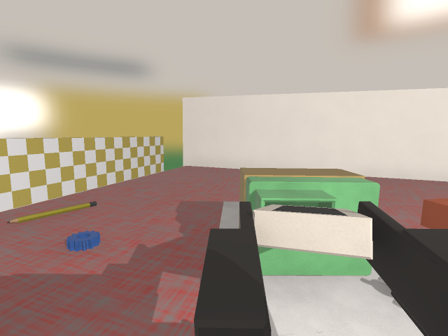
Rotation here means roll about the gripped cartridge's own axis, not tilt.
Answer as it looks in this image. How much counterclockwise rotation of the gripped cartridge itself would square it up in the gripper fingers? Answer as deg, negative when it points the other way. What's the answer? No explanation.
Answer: 3
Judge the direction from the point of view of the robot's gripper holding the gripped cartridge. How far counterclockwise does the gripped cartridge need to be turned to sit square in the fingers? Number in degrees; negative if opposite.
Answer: 3
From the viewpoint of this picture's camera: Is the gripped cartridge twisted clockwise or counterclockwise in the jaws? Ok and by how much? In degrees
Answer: Clockwise, 3 deg
